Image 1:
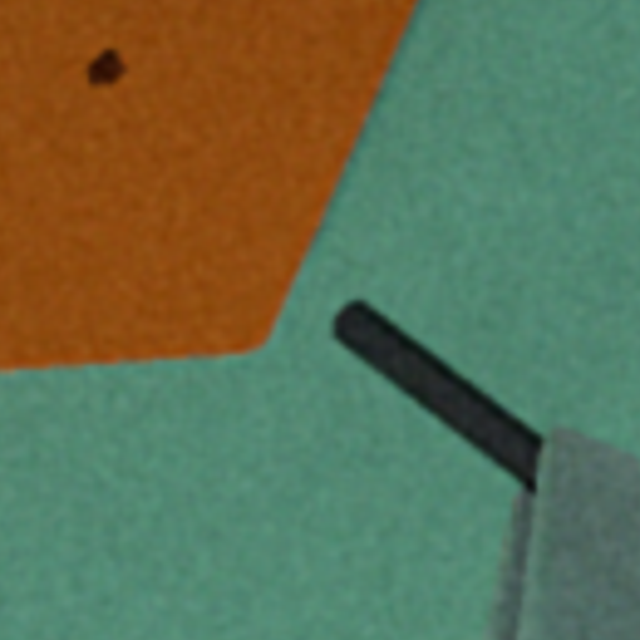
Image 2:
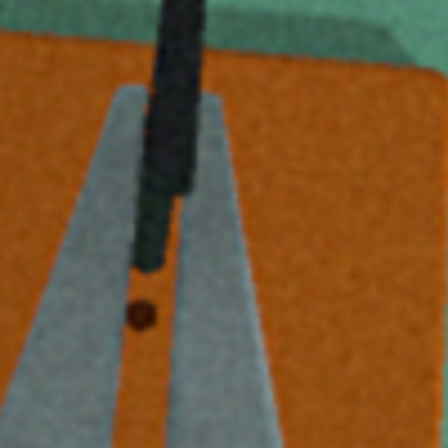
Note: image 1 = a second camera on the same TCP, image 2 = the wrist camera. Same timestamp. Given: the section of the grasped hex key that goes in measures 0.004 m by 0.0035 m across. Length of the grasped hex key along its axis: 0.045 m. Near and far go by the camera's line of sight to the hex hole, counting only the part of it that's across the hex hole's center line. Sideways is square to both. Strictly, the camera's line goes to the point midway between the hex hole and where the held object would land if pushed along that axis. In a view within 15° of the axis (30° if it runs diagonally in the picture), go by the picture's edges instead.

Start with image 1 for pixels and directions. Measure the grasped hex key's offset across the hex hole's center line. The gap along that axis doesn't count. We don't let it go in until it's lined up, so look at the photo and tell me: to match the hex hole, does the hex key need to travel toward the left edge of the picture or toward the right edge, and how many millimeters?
Toward the left edge, 1.8 mm
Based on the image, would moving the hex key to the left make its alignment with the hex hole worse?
No
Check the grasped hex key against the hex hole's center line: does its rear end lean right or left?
Right
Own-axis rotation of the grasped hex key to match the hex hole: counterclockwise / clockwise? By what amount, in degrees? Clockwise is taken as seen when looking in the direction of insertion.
Unclear from this view: somewhere between 18 degrees clockwise and 13 degrees counterclockwise. I'd look again from closer, or from another side.
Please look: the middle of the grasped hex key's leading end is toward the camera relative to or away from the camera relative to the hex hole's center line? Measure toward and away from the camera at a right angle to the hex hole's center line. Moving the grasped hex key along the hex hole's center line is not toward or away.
Away
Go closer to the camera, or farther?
Closer.
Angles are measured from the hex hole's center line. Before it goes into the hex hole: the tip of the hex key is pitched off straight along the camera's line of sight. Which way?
Toward the lens
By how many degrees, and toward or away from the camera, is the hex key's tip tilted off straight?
17 degrees, toward the camera.
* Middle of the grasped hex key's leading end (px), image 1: (343, 315)
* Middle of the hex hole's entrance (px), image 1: (107, 68)
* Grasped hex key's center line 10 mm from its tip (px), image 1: (437, 387)
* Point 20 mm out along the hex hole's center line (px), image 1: (214, 195)
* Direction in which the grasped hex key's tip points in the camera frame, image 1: [-0.78, -0.58, 0.24]
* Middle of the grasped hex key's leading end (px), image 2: (146, 258)
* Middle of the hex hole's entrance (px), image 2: (140, 314)
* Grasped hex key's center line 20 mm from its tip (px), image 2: (161, 158)
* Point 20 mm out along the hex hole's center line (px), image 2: (142, 301)
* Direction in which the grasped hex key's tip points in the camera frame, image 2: [-0.07, 0.58, 0.82]
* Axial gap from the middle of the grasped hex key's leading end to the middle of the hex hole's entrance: 36.8 mm
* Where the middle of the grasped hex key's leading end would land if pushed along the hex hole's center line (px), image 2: (142, 290)
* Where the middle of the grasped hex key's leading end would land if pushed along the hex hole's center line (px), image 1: (135, 70)
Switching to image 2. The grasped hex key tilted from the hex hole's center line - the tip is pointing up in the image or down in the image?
Down
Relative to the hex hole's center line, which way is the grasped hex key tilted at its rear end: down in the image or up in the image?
Up
